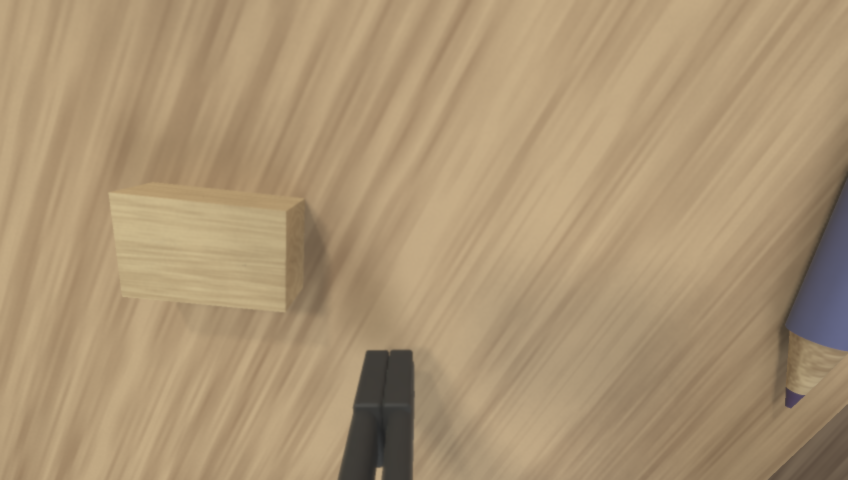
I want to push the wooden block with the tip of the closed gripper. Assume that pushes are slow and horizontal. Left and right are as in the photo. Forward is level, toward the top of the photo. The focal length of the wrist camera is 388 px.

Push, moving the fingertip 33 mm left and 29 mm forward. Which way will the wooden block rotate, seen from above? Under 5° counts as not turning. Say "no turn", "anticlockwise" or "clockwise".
no turn

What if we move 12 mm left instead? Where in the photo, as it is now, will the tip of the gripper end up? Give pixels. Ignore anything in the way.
[351, 377]

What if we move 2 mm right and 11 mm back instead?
[396, 408]
